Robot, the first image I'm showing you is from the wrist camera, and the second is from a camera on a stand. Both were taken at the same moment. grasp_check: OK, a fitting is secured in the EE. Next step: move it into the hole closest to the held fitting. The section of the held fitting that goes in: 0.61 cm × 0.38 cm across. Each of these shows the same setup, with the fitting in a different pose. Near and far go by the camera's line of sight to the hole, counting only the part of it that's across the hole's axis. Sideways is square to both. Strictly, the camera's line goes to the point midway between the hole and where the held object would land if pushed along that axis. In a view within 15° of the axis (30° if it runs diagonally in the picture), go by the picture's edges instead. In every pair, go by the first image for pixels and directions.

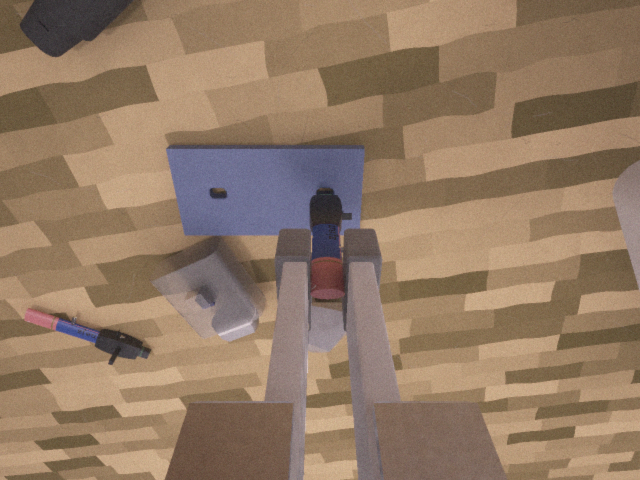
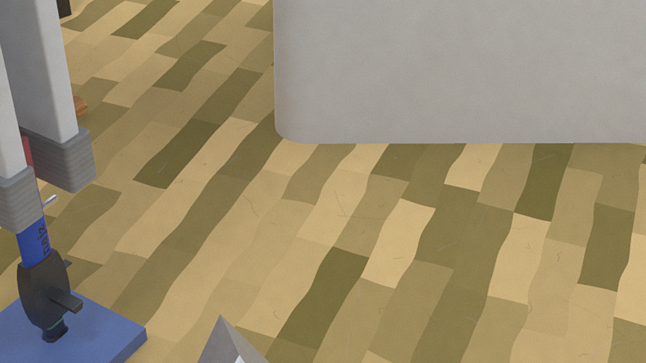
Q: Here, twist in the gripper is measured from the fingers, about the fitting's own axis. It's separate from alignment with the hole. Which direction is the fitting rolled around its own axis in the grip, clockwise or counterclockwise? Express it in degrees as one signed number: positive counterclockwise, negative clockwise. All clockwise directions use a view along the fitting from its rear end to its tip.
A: 0

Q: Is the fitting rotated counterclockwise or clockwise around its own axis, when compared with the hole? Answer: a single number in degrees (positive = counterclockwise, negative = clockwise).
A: 0

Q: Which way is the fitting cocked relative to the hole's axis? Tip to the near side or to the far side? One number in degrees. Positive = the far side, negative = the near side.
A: 0

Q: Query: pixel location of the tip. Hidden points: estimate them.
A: (325, 194)

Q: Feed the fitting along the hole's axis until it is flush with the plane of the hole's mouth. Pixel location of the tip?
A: (325, 193)

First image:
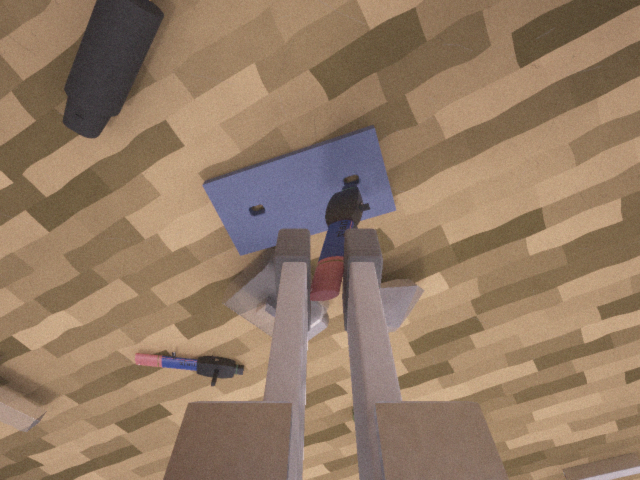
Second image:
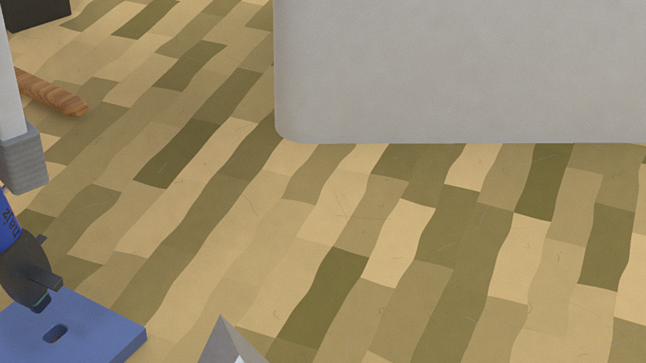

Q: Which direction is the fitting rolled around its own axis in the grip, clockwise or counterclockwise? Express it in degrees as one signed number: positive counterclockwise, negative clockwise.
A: 22

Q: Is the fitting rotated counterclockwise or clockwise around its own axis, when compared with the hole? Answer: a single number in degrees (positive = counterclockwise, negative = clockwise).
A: 3

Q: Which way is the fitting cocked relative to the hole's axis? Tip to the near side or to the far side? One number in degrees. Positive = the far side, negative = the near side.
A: -2

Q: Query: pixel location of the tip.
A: (350, 188)

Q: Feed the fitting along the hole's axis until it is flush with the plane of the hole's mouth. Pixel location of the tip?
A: (348, 178)

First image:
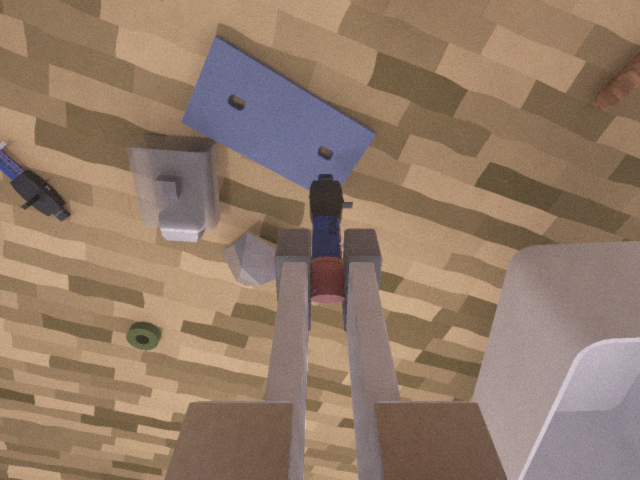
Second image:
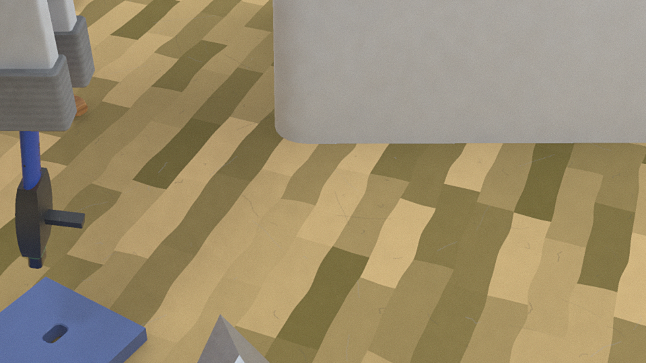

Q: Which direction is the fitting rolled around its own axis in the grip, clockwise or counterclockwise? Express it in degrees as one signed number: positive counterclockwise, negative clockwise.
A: 0

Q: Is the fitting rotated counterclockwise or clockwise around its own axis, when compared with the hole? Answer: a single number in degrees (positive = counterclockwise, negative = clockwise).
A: 31

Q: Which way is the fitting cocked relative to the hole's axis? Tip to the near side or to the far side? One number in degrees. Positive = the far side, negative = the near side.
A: -7

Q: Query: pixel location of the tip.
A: (325, 177)

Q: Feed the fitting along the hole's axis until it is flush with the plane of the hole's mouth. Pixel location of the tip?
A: (324, 153)

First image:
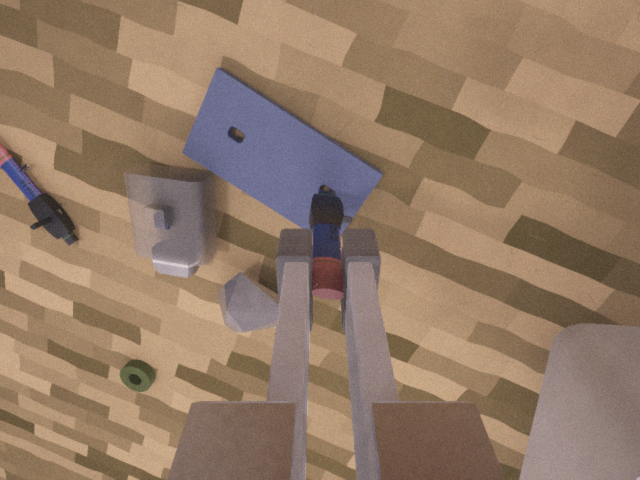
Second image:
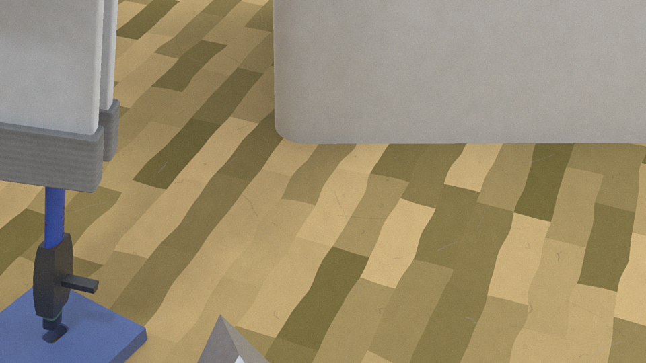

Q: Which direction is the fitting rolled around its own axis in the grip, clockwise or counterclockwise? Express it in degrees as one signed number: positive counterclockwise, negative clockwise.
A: -9

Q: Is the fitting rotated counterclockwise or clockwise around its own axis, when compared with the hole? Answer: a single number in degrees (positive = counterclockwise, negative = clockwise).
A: 21

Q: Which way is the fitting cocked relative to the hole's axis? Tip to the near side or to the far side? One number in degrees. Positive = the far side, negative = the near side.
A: -2

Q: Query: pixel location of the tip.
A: (325, 194)

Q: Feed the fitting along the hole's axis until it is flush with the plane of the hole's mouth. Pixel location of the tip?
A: (326, 192)

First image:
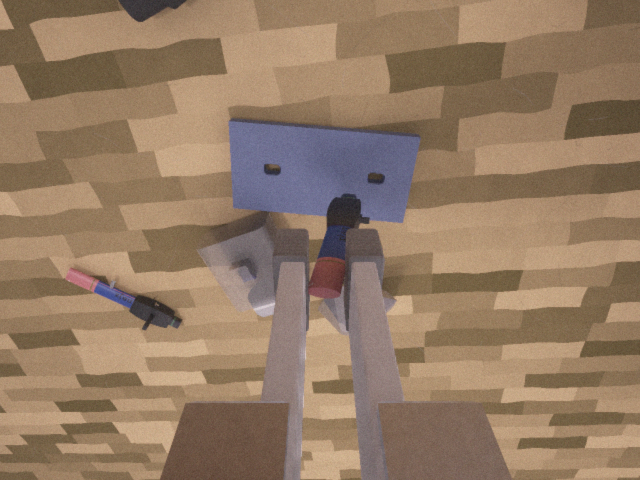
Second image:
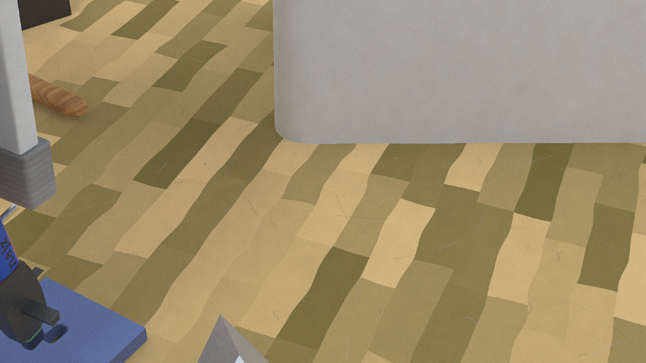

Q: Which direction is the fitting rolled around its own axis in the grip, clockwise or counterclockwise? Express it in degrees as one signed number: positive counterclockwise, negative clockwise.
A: 0

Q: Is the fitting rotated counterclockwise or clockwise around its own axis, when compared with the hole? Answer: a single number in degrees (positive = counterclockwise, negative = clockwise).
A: 4

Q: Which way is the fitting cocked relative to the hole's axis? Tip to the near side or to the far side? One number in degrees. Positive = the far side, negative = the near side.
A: 2

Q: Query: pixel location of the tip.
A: (348, 197)

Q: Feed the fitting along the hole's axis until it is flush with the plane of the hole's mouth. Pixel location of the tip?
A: (348, 188)
